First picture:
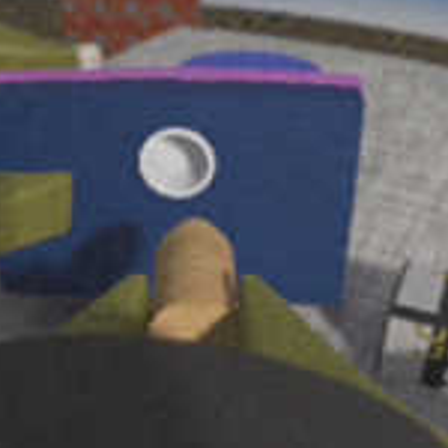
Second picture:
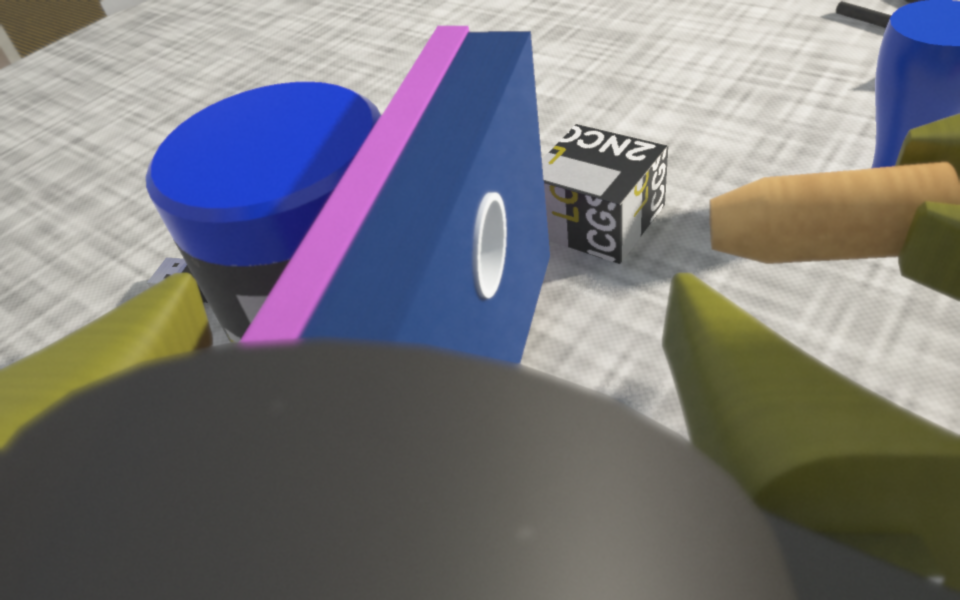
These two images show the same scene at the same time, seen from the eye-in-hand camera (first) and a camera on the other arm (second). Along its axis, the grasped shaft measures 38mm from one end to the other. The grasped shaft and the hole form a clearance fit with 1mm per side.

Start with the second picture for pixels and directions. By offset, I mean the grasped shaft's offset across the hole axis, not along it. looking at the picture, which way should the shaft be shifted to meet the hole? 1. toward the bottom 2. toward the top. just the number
1
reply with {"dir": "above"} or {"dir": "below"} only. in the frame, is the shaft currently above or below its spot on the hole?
{"dir": "above"}
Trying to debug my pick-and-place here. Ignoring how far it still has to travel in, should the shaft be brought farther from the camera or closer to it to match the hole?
Closer
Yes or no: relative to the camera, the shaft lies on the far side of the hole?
Yes
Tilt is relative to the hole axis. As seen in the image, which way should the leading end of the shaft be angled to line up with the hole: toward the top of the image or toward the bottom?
top
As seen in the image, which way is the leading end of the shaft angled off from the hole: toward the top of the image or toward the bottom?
bottom
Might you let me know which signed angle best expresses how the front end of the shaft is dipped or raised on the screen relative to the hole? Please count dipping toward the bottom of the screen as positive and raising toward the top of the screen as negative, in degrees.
+7°
